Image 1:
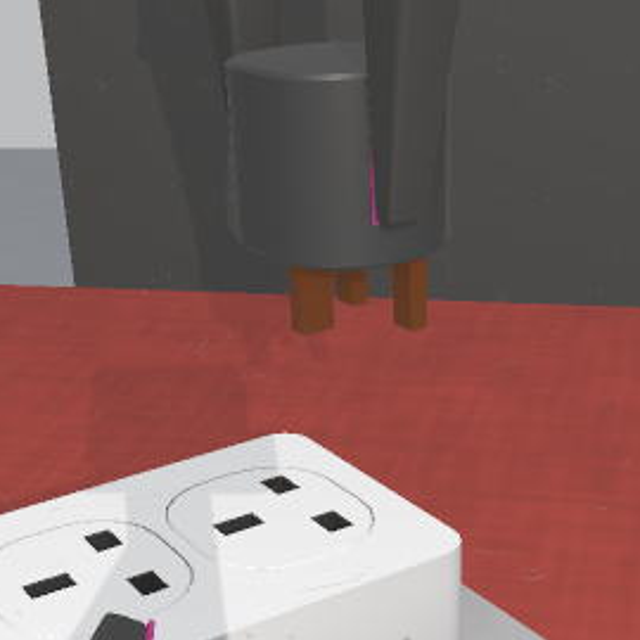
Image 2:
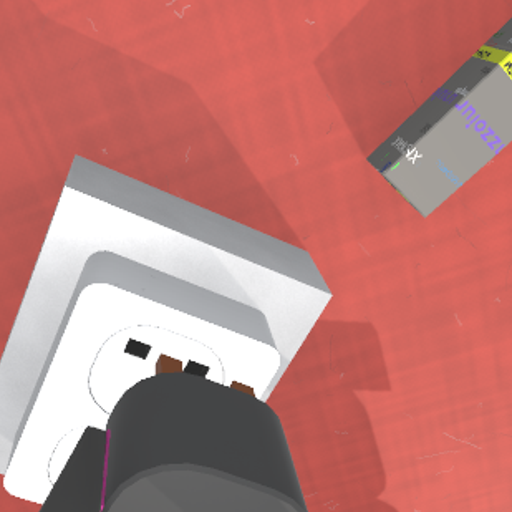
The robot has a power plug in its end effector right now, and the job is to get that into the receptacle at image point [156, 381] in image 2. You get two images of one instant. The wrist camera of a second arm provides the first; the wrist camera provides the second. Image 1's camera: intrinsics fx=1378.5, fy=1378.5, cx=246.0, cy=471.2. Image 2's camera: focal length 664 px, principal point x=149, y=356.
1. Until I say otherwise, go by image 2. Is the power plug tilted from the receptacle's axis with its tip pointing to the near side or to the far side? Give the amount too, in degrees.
1.6 degrees to the far side
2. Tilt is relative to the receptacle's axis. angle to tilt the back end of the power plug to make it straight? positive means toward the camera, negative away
-1.6°
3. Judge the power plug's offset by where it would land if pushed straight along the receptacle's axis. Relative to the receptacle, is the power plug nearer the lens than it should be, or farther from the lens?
Nearer
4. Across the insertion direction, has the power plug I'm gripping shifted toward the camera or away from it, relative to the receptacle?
It has shifted toward the camera.
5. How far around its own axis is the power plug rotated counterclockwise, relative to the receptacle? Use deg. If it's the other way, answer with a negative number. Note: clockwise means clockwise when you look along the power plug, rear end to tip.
0.0
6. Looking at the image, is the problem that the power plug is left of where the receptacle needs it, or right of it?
It's right of it.
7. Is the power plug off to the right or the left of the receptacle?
It's off to the right.
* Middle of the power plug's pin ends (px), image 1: x=343, y=323
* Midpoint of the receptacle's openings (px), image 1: x=268, y=514
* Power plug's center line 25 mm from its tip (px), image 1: x=339, y=207
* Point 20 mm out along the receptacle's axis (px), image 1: x=262, y=431
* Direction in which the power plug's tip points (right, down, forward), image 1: [0.06, 0.91, 0.41]
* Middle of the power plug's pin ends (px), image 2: x=190, y=401
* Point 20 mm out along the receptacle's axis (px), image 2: x=157, y=414
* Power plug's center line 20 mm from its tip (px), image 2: x=194, y=444
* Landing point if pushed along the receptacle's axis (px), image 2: x=182, y=333
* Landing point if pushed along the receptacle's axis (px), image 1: x=349, y=489
